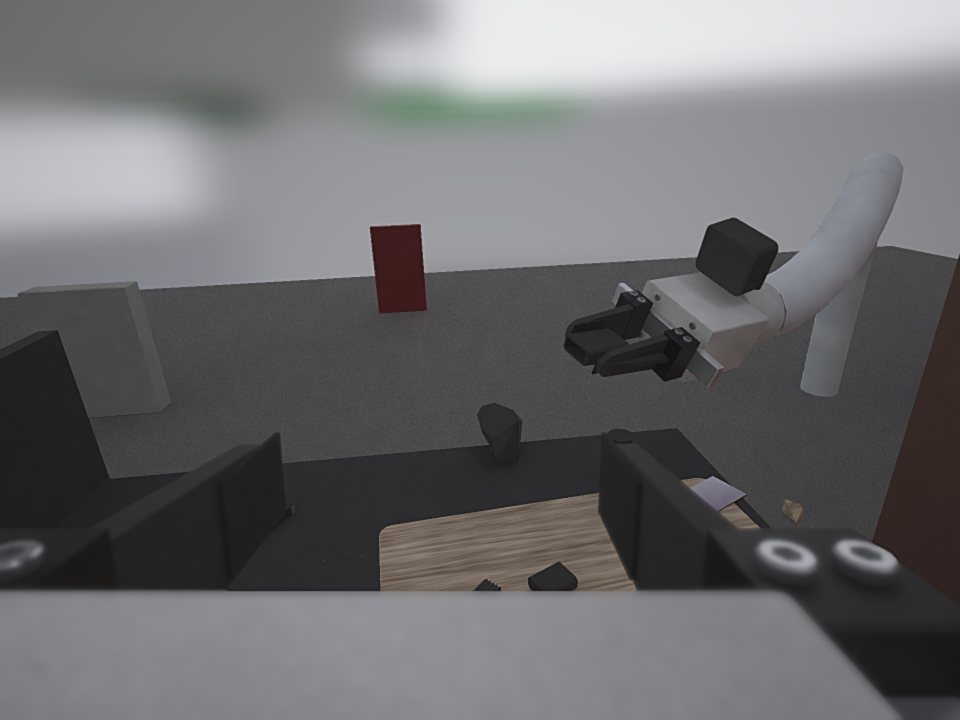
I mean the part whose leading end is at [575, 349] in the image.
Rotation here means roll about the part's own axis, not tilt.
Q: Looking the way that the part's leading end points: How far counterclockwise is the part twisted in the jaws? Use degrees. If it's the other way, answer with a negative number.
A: -11
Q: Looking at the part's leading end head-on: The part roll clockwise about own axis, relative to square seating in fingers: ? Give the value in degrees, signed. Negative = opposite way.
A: -11
